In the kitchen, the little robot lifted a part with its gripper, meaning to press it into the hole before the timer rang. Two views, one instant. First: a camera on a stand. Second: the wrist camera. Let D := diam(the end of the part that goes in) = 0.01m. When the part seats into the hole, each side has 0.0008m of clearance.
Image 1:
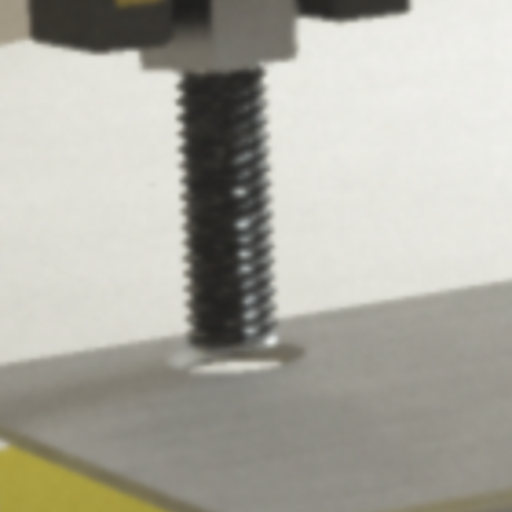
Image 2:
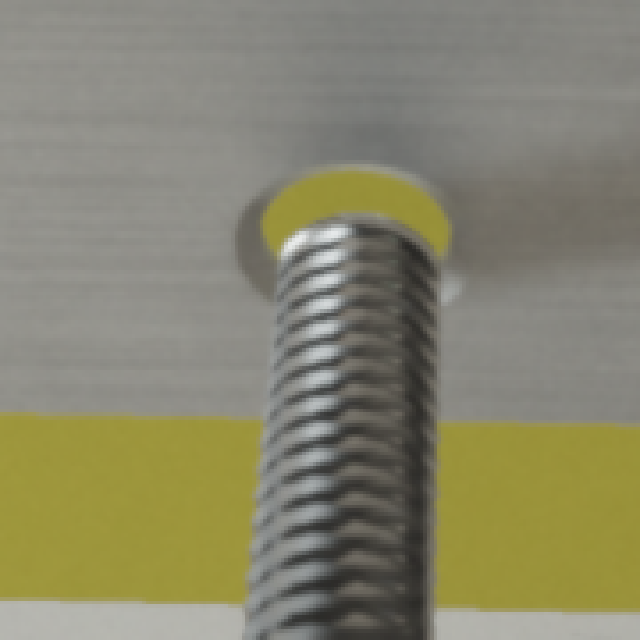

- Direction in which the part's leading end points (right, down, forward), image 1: [0.09, 0.94, 0.34]
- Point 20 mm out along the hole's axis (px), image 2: (337, 564)
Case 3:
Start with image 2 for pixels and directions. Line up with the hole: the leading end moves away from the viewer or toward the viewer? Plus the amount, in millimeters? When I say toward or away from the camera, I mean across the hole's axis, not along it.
0 mm
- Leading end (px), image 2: (360, 265)
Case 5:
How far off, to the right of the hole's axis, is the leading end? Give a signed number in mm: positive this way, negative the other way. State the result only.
0
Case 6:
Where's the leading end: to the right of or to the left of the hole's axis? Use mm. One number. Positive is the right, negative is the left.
0
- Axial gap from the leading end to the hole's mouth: 1 mm
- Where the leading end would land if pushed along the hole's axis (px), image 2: (361, 248)
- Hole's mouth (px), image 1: (236, 356)
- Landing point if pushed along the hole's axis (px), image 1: (233, 357)
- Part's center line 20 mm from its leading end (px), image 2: (341, 587)
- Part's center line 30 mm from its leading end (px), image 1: (220, 53)
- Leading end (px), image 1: (232, 345)
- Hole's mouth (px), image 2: (355, 247)
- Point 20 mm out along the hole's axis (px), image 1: (227, 164)
